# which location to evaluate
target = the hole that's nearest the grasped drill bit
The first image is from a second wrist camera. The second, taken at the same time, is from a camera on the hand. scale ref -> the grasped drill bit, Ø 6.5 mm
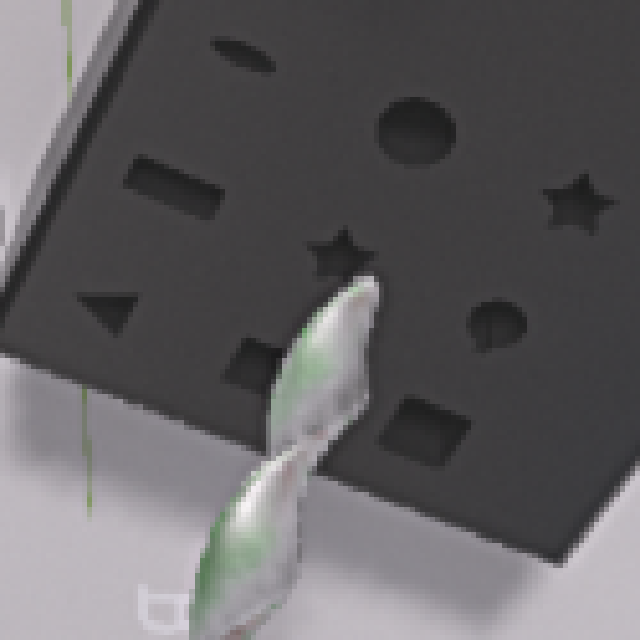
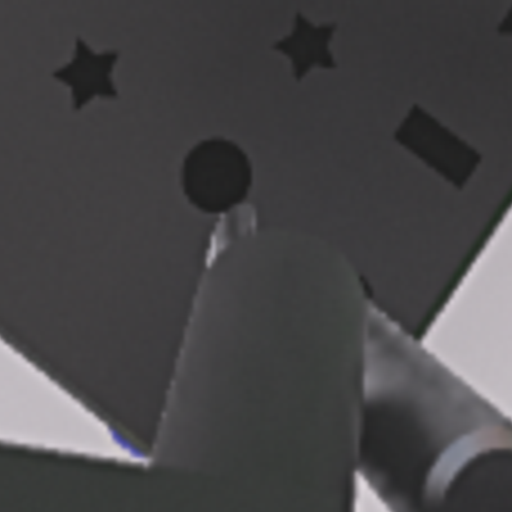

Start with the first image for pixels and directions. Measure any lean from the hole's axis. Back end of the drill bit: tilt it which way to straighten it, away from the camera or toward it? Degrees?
Toward the camera, 8°

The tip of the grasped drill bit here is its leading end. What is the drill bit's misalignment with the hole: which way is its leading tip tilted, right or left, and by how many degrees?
Right, 12 degrees

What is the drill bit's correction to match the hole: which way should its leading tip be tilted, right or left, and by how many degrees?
Left, 12 degrees

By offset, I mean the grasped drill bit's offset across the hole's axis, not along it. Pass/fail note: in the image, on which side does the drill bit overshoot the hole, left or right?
Left

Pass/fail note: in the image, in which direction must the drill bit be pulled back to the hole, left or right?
Right
